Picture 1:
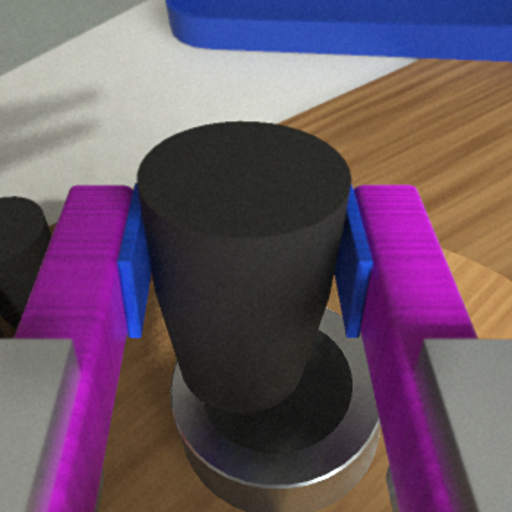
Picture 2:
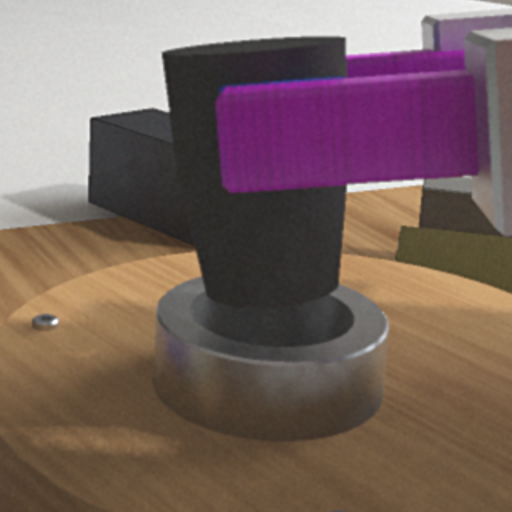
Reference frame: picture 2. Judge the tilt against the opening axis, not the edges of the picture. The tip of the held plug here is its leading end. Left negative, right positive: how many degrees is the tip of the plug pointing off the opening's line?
8°

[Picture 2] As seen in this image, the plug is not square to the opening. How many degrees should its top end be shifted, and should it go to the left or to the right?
8 degrees, to the right

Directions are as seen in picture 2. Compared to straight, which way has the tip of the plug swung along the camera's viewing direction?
Toward the camera

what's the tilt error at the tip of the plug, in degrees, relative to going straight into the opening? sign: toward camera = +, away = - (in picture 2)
+5°

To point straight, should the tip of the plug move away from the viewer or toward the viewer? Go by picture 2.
away

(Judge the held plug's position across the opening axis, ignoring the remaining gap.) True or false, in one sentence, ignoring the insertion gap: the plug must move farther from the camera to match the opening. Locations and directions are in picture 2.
True, it must move farther from the camera.

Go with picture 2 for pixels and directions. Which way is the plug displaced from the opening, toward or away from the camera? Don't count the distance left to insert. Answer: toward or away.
toward
